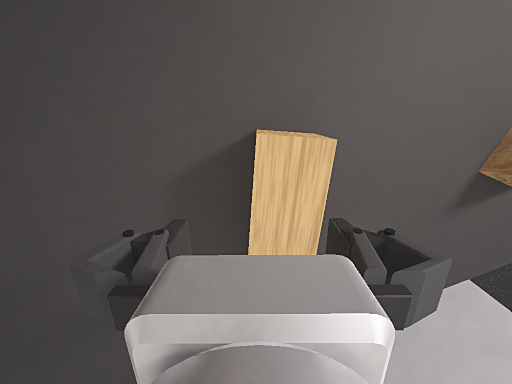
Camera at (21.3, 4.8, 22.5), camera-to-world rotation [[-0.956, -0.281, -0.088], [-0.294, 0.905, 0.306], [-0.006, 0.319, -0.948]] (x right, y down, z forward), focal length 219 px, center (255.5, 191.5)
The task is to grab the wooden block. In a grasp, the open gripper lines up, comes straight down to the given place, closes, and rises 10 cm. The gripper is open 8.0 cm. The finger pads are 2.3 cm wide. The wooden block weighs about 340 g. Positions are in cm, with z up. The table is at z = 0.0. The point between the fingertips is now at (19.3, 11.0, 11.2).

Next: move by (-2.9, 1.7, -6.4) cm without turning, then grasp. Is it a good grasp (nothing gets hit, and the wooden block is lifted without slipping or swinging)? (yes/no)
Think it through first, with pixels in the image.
Open fingertips: (238, 225) and (328, 224)
Their height above the table: 4.9 cm
Way in: clear.
The fingers overlap it by 1.5 cm from their tips.
Width at the pads: 5.9 cm
Once gripped, the pads press on it about 5° from head-on.
Weight: about 340 g
Center of mass: (281, 214), 0.3 cm horizontally from the middle of where it's gripped
The pads can hold that.
Answer: yes

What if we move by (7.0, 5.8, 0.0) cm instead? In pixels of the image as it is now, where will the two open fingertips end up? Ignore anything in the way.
(63, 285) and (188, 284)

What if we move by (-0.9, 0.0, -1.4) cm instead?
(210, 229) and (333, 228)

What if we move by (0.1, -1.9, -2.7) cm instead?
(206, 192) and (325, 191)

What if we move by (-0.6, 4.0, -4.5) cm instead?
(203, 251) and (298, 251)
